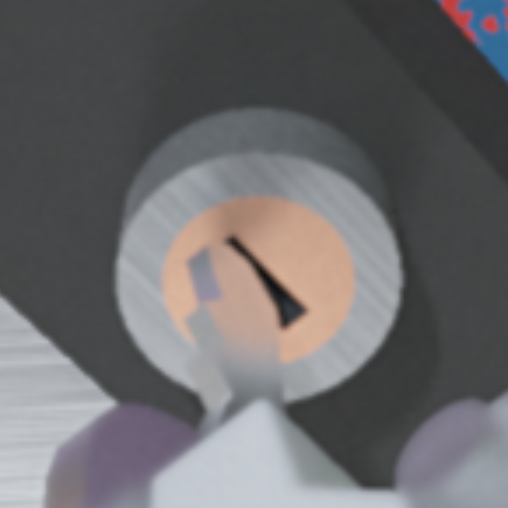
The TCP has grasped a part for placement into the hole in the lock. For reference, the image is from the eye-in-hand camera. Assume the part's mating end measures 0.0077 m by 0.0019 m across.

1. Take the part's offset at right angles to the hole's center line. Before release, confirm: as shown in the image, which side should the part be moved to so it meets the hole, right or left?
Right
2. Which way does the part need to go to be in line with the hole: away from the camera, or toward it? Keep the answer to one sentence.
It needs to go away from the camera.
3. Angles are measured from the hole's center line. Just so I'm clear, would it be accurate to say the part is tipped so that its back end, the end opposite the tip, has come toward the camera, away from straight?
No
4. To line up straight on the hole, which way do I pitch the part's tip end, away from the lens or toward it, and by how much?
Away from the lens, 1.8°
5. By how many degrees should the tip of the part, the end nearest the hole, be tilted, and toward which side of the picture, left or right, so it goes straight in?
1.9° to the right
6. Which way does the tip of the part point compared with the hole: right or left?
Left
